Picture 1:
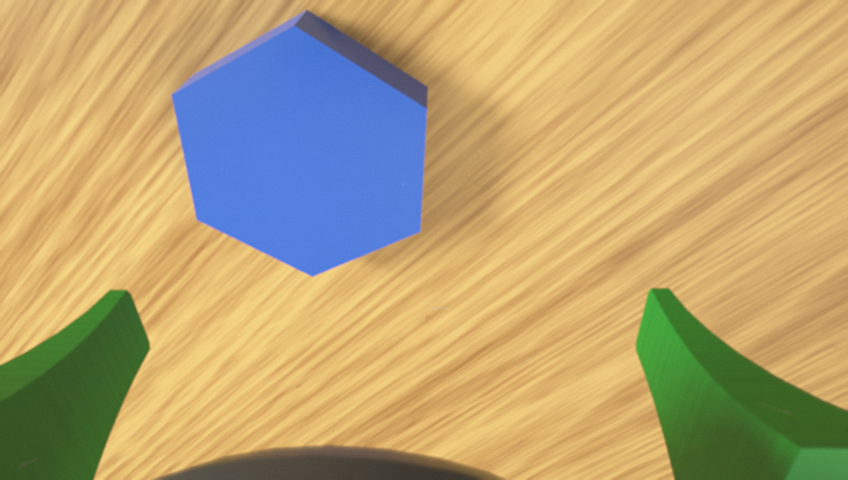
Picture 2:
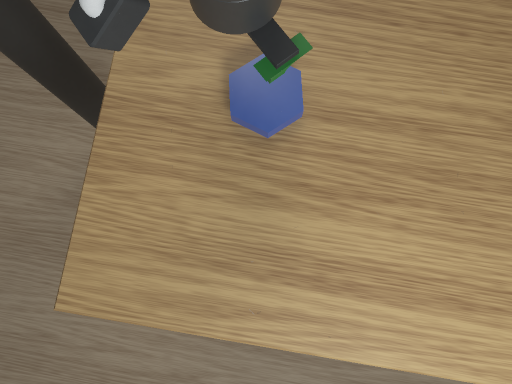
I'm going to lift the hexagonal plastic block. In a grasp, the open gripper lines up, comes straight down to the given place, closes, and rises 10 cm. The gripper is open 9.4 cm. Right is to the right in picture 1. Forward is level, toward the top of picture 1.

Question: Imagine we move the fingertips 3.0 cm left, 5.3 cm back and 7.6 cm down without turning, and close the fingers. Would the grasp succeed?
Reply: No.

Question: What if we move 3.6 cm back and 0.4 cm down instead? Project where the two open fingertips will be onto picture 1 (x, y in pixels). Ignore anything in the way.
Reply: (190, 423) and (603, 424)

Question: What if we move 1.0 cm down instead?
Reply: (161, 285) and (627, 284)

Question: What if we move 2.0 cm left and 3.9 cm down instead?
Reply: (127, 211) and (512, 209)

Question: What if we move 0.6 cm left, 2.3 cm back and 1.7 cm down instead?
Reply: (173, 341) and (573, 341)

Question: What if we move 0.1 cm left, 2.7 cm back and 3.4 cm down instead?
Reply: (221, 309) and (578, 308)

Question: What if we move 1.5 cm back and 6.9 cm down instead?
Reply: (251, 202) and (564, 200)

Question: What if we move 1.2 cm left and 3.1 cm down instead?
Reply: (146, 228) and (549, 226)
